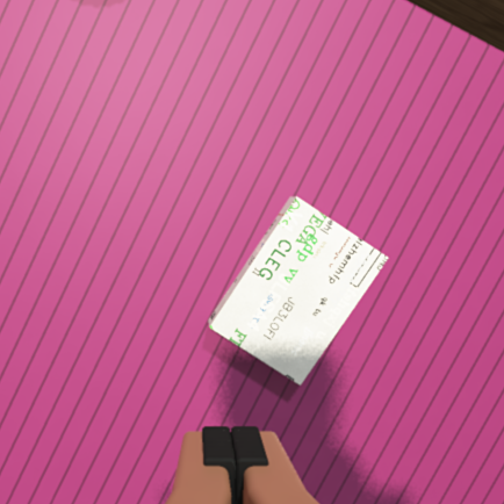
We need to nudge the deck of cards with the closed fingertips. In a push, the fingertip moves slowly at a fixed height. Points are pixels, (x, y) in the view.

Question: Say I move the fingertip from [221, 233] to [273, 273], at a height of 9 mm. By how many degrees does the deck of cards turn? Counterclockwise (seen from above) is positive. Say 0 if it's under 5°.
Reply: 0
